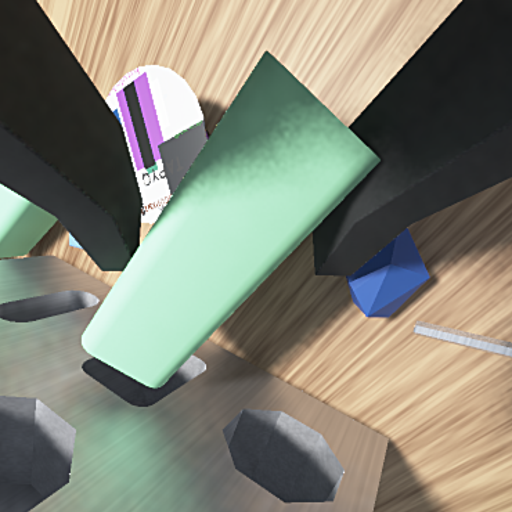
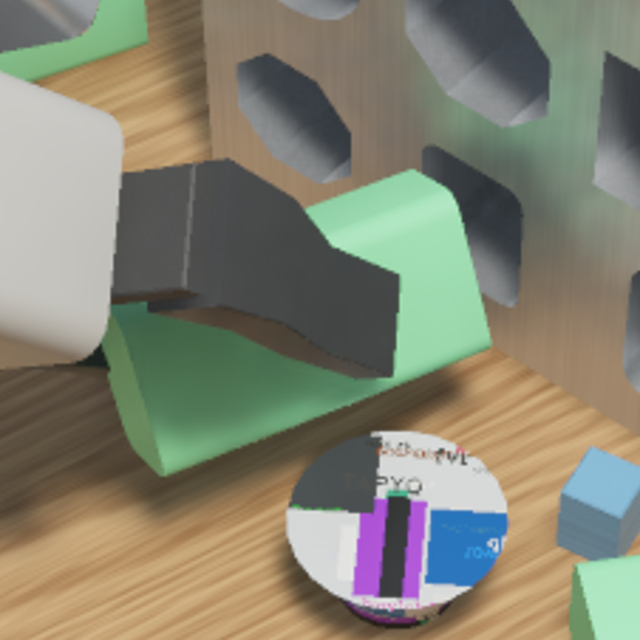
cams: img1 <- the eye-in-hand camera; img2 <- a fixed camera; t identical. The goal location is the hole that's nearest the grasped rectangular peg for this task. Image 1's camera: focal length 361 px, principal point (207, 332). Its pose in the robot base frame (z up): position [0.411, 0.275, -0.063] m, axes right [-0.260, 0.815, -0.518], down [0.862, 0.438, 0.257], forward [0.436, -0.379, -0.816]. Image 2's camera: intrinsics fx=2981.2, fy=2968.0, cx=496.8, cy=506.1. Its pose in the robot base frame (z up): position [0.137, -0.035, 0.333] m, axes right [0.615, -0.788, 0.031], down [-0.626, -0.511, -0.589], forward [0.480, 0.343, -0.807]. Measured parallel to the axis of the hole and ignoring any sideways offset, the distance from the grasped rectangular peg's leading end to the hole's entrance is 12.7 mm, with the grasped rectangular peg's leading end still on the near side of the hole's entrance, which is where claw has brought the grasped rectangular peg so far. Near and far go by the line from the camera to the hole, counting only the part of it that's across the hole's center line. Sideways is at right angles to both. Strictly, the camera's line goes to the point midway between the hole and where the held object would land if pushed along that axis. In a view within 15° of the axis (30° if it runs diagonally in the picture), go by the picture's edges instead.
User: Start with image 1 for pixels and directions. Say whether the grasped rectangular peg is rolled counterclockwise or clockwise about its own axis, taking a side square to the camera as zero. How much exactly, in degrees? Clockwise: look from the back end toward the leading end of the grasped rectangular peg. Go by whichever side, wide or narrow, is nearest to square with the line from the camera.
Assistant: 9 degrees counterclockwise

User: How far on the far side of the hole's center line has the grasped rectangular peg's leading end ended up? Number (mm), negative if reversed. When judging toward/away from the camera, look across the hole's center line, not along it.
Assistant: -1

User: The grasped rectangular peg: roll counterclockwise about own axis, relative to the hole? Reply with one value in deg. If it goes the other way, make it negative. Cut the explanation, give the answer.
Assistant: 31

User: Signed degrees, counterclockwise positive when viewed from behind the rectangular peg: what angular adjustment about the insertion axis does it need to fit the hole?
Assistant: -31

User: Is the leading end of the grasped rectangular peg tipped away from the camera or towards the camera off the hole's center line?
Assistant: away

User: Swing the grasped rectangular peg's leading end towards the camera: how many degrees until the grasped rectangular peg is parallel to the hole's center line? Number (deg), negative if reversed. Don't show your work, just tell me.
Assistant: 14
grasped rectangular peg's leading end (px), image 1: (138, 329)
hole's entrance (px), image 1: (149, 365)
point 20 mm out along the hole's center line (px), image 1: (161, 312)
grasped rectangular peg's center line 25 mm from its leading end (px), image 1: (181, 273)
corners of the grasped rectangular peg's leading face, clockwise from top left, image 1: (119, 277), (183, 318), (161, 393), (75, 346)
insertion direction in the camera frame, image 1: [-0.26, 0.86, 0.44]
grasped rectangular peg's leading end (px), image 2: (449, 259)
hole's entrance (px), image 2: (470, 227)
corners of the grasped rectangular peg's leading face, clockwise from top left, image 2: (405, 164), (454, 193), (494, 355), (445, 321)
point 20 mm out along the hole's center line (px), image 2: (411, 281)
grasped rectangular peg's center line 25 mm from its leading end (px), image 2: (342, 300)
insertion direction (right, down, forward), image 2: [0.62, -0.63, 0.48]
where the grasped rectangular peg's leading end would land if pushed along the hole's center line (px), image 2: (486, 224)
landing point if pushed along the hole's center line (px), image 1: (131, 363)

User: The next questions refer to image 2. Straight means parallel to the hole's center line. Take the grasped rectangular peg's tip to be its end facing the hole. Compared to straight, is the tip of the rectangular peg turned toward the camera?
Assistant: Yes
